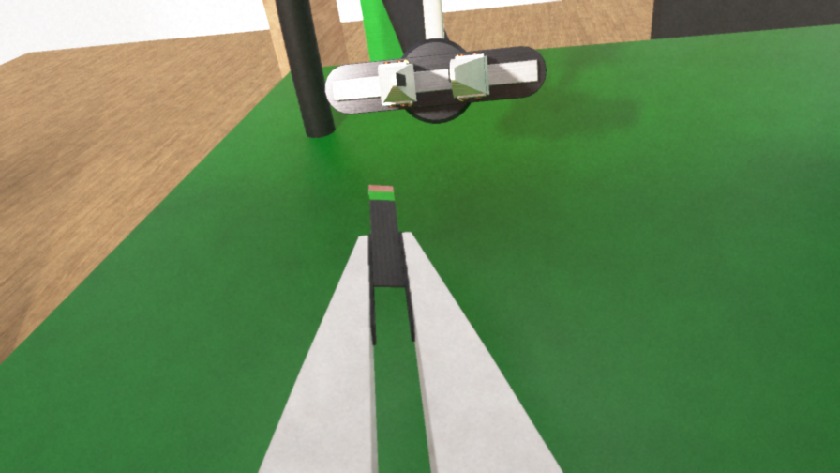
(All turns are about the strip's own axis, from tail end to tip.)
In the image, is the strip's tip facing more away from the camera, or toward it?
Away
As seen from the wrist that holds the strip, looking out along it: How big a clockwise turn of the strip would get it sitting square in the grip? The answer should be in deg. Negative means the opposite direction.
-8
